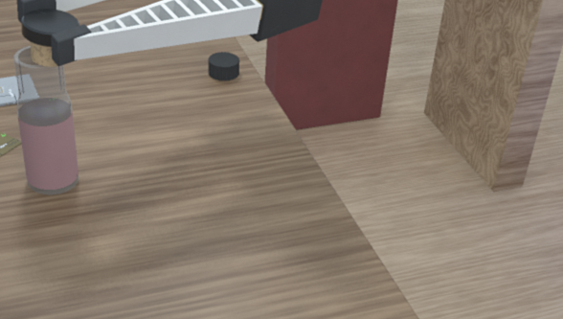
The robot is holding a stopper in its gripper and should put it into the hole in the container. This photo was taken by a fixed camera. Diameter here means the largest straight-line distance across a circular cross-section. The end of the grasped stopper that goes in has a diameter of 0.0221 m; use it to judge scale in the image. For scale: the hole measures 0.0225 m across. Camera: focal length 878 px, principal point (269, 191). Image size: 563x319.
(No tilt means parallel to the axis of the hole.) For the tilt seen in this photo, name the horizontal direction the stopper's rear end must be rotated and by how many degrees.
Left, 7°
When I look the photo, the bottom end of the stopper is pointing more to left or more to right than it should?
left
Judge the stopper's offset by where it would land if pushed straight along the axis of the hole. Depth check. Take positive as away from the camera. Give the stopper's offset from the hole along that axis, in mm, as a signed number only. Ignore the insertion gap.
-10
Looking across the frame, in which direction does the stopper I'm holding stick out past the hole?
To the right.
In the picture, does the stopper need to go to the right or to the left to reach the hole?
It needs to go to the left.
